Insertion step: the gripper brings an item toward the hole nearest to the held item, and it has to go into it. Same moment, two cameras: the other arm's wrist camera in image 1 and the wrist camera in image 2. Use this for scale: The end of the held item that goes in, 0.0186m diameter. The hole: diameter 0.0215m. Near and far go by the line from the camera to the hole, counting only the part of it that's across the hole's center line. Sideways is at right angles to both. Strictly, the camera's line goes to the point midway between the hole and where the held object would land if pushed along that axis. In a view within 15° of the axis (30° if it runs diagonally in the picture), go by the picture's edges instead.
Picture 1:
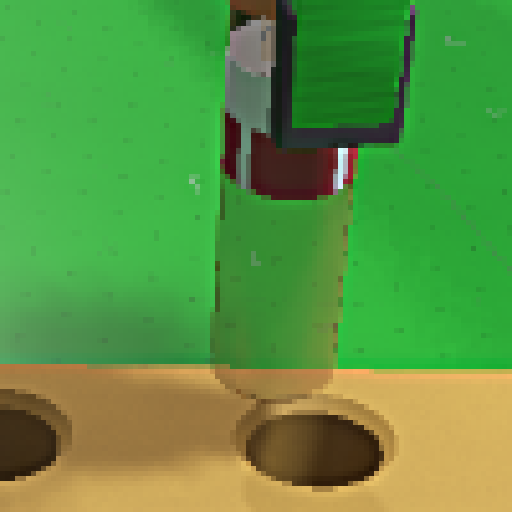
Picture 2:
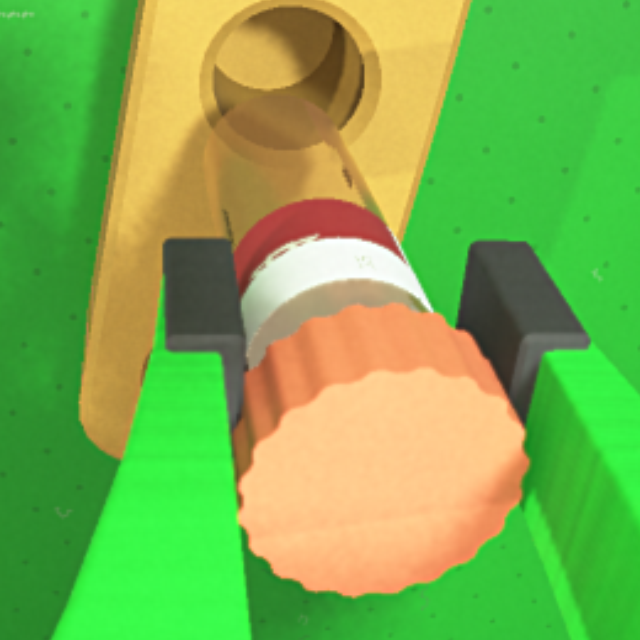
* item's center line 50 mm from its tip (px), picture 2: (348, 374)
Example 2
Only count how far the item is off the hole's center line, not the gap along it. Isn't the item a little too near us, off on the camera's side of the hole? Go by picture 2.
No
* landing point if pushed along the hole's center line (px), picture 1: (267, 430)
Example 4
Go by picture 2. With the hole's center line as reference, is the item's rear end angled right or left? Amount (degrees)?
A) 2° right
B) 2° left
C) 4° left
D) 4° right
A
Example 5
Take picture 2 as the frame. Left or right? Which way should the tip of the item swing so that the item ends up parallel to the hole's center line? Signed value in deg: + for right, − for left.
2
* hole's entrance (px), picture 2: (291, 84)
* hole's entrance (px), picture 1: (315, 439)
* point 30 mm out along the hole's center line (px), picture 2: (324, 169)
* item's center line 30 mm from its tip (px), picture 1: (287, 183)
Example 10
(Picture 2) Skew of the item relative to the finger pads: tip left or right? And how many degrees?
left, 2°
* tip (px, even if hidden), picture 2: (273, 158)
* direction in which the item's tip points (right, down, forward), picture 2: [-0.03, -0.52, 0.85]
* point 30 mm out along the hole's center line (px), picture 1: (331, 259)
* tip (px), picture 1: (272, 370)
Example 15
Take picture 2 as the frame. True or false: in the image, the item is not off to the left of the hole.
False
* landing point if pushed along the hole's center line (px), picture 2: (265, 129)
